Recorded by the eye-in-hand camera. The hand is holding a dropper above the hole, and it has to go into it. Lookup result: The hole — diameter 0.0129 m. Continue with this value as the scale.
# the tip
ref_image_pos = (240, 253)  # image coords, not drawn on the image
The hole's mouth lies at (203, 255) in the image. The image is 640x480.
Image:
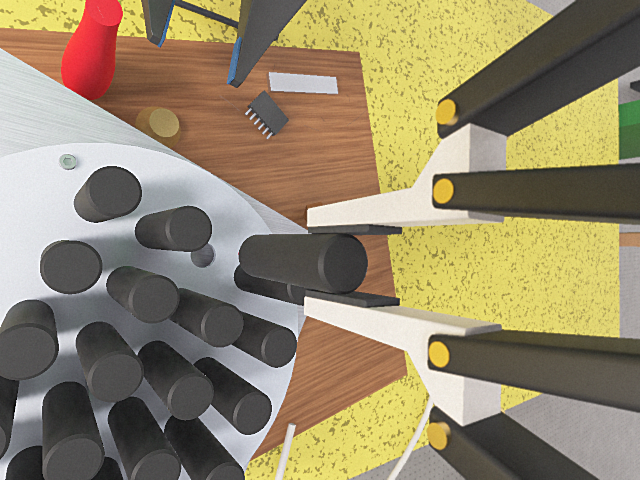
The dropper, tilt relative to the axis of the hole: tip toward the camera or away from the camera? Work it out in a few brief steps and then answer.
If it were straight, the dropper would be seen about 23° from end-on
It's seen about 21° from end-on
Its back end leans 23 - 21 = 2° toward the camera, so its tip points away from the camera
So: away

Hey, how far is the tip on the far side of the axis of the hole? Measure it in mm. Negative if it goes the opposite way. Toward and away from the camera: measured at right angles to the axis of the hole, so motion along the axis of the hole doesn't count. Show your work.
Tip at (240, 253), hole at (203, 255)
Gap along the axis ≈ 40.4 mm
Pushed straight in, it lands at (208, 251)
Its miss has a component of 4.6 px away from the camera
Scale that way ≈ 1.95 px/mm
Offset = 4.6 / 1.95 = 2.4 mm
So: +2.4

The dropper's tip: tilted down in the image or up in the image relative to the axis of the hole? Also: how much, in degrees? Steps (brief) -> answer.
Tip at (240, 253)
50 mm back along its center line: (297, 259)
If it were straight, that would be at (302, 258)
The difference has a component of 1.5 px down in the image
At about 3.11 px/mm, that's 1.5 / 3.11 = 0.5 mm
Its back end leans asin(0.5 / 50) = 1° that way, so its tip points up in the image
So: 1 degree up
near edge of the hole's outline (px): (190, 254)
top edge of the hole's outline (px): (204, 242)
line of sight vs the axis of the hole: 18 degrees
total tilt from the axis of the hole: 2 degrees
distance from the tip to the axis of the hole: 3.1 mm
